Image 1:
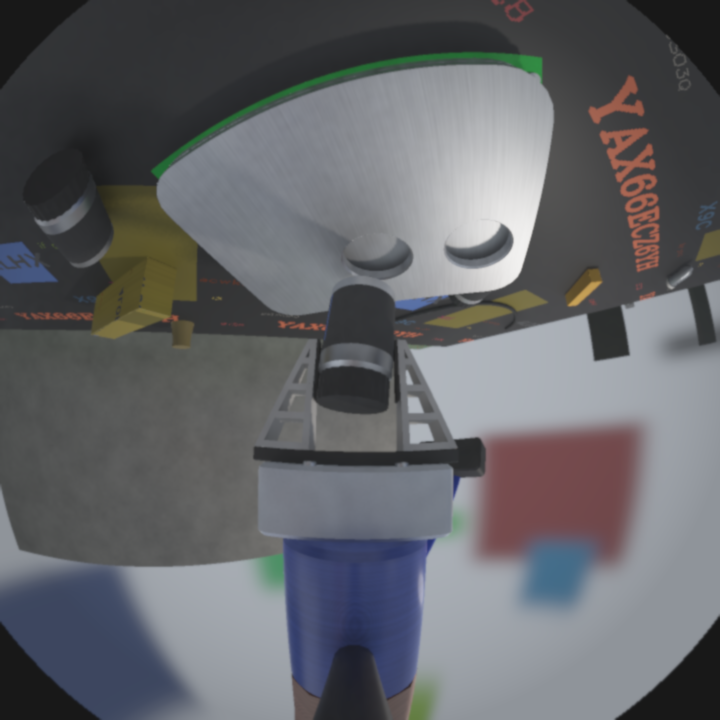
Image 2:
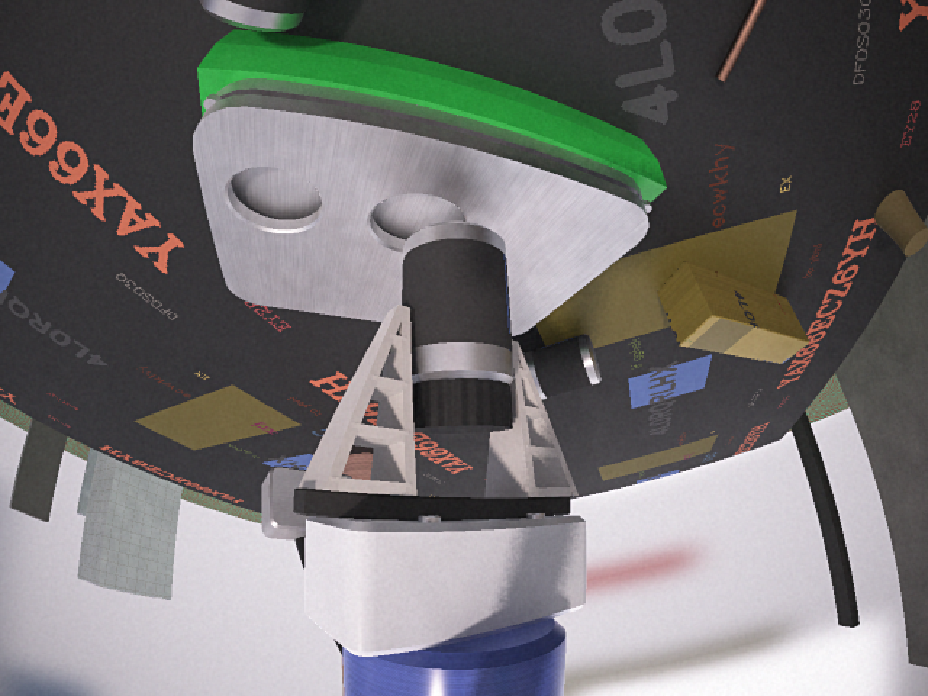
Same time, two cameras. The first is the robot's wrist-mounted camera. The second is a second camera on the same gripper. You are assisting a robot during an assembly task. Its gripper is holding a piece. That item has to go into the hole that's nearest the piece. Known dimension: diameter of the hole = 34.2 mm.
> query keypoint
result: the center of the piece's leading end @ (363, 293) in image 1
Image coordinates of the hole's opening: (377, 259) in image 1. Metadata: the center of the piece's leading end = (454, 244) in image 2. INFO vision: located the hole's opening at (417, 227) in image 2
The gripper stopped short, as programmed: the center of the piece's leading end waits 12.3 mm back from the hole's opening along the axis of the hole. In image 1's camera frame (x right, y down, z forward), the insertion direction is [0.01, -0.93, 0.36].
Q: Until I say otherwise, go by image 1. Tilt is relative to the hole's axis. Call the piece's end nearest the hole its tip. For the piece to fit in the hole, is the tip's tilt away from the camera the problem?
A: Yes
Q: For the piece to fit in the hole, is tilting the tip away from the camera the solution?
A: No
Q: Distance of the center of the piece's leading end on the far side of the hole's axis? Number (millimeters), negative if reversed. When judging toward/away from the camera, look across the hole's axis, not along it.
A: 12.9
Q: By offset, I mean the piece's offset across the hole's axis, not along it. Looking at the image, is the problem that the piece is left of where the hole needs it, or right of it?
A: It's left of it.
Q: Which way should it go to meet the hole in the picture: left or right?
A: Right
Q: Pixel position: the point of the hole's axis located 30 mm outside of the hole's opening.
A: (378, 310)
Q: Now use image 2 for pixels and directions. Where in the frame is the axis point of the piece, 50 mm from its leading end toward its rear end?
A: (457, 400)
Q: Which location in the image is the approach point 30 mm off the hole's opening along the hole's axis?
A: (412, 302)
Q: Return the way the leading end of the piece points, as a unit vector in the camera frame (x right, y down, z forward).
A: [-0.02, -0.97, 0.25]
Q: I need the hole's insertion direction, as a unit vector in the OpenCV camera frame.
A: [0.01, -0.94, 0.35]
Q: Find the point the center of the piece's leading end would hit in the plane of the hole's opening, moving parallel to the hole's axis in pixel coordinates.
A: (455, 215)
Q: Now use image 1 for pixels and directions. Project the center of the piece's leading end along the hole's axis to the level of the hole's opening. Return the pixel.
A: (363, 275)
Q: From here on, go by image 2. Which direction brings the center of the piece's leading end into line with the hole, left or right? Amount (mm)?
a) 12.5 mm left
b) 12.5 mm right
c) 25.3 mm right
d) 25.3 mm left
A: a
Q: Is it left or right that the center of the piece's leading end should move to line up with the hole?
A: Left
